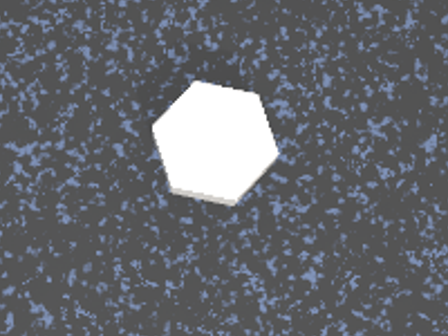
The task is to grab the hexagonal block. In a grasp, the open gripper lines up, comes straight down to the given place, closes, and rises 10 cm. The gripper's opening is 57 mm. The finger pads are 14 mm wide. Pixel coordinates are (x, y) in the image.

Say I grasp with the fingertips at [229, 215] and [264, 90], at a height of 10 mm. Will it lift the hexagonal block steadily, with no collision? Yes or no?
Yes
